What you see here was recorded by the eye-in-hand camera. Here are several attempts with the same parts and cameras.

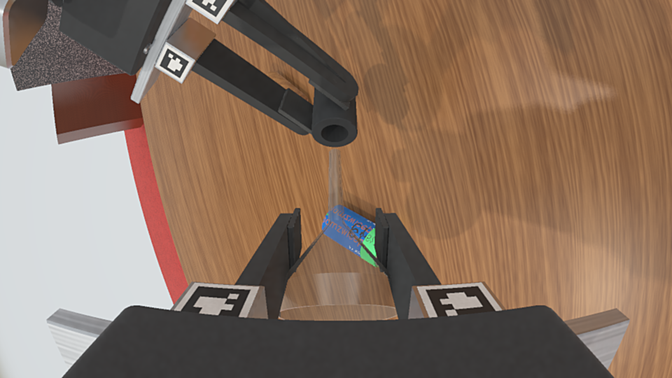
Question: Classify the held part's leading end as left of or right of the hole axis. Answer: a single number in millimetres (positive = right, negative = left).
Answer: 0.2
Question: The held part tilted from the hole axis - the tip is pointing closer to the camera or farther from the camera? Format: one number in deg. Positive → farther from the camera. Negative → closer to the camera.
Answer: 0
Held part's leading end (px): (334, 152)
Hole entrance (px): (334, 133)
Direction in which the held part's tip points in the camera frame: [-0.02, -0.86, 0.51]

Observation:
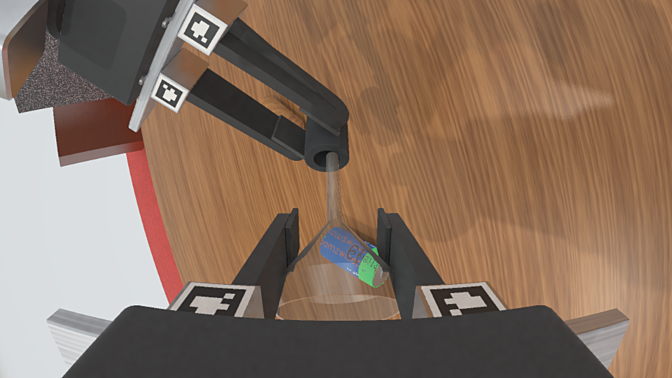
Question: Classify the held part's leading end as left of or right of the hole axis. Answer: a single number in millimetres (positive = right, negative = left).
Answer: 2.5
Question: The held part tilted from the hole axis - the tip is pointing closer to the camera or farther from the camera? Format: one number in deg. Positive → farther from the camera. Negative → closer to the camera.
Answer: 2
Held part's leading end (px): (332, 155)
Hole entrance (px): (326, 159)
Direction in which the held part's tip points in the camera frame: [-0.04, -0.81, 0.58]

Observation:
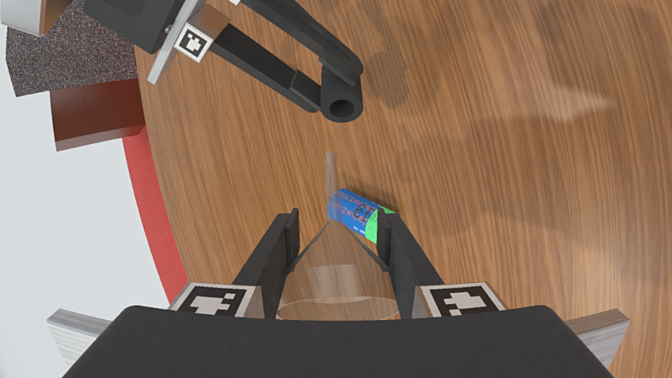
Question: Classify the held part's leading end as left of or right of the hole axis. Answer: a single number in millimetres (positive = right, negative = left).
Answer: -5.7
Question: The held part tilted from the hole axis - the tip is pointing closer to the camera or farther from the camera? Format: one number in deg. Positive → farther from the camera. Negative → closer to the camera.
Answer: 3
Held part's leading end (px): (331, 155)
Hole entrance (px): (342, 108)
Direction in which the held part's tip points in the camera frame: [-0.05, -0.82, 0.57]

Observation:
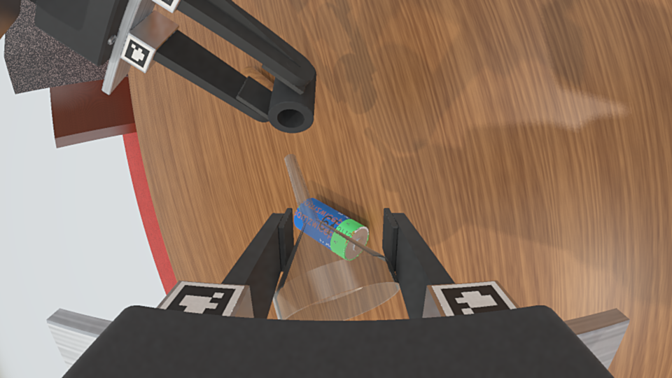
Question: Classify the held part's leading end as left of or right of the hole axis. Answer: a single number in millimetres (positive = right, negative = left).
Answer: 1.7
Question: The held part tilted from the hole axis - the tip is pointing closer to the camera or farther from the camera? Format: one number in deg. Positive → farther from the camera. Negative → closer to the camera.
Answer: 6
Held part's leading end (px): (290, 157)
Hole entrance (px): (290, 118)
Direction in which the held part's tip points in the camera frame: [-0.32, -0.79, 0.53]
